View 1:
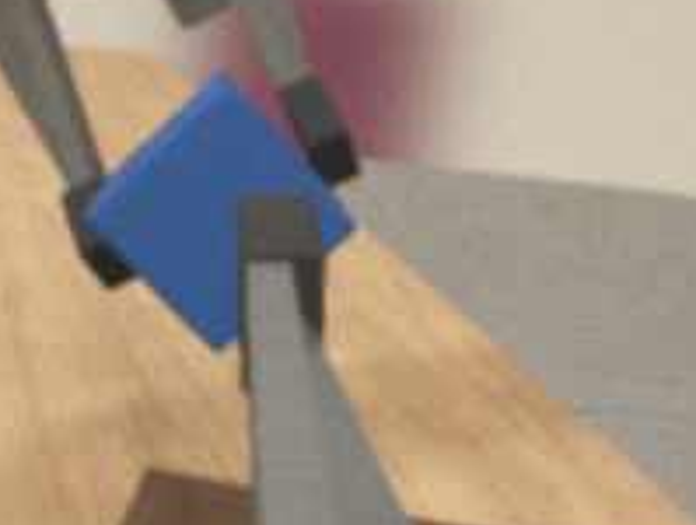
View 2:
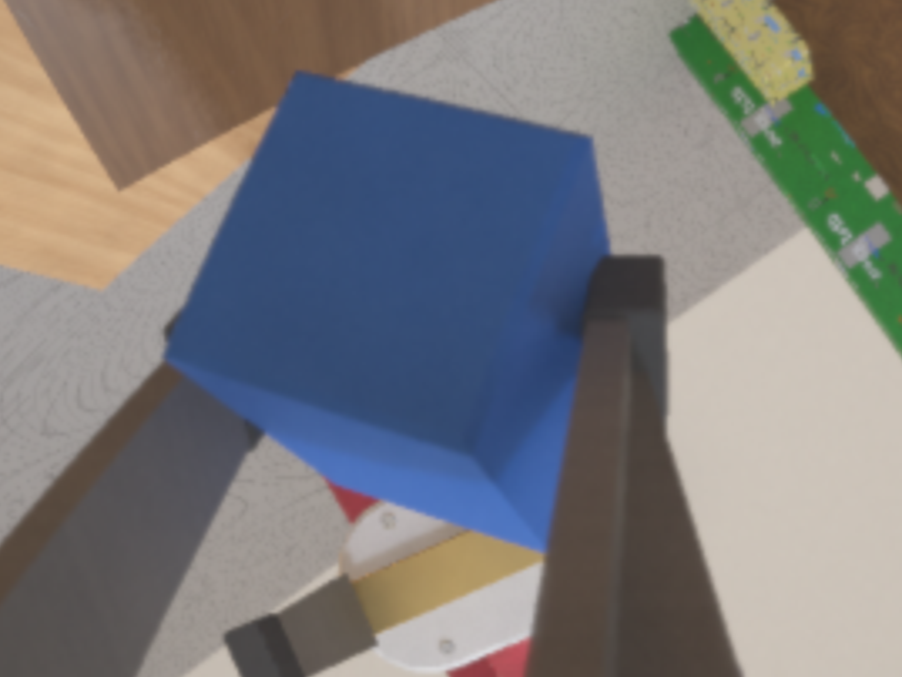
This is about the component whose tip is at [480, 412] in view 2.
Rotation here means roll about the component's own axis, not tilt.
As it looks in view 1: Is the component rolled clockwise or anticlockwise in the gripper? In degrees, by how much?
17.7 degrees anticlockwise
